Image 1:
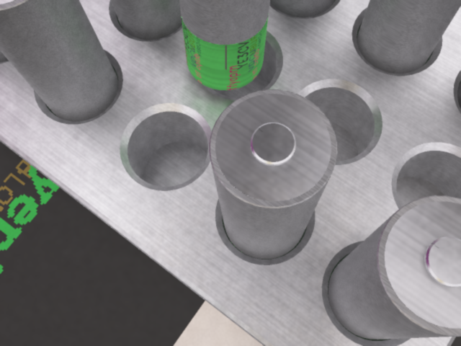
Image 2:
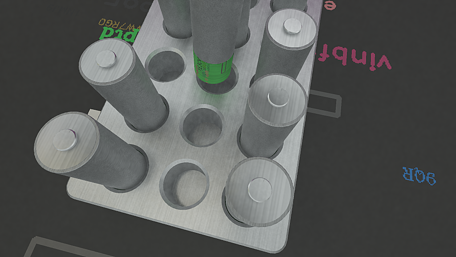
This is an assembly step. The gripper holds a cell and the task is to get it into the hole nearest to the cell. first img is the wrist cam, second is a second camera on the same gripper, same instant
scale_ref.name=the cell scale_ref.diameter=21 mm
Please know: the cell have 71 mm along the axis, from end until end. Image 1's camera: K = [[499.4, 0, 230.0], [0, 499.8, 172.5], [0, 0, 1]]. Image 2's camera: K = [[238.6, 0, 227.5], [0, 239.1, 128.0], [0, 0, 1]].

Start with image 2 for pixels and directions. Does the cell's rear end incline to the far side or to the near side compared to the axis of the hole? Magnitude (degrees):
1.2 deg to the near side
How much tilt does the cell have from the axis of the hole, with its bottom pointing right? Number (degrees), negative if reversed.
-4.9
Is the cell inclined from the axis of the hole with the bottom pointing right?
No
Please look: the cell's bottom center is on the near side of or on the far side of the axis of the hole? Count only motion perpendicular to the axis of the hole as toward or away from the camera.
Far side
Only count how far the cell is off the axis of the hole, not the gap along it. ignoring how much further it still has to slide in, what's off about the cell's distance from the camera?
it's too far
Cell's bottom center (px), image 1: [224, 58]
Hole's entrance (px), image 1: [238, 59]
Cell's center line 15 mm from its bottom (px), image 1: [224, 21]
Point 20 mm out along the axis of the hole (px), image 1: [236, 15]
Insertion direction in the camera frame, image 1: [0.04, 0.32, 0.95]
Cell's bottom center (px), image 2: [212, 68]
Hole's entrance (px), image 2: [217, 75]
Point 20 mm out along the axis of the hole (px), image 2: [216, 53]
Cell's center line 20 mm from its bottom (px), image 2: [213, 45]
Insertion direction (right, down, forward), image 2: [-0.01, 0.34, 0.94]
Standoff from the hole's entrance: 3 mm
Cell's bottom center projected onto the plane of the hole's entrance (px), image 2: [212, 71]
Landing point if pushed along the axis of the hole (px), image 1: [225, 64]
